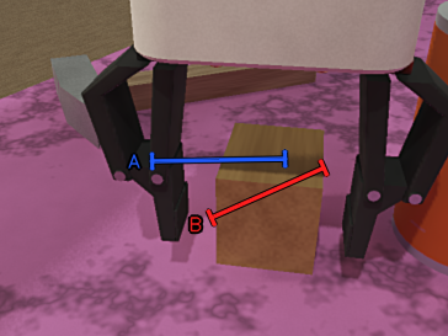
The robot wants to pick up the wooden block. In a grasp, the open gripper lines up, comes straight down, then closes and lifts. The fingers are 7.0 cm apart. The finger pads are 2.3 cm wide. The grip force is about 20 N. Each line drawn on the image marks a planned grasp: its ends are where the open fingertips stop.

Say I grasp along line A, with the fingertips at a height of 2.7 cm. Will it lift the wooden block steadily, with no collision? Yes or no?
No
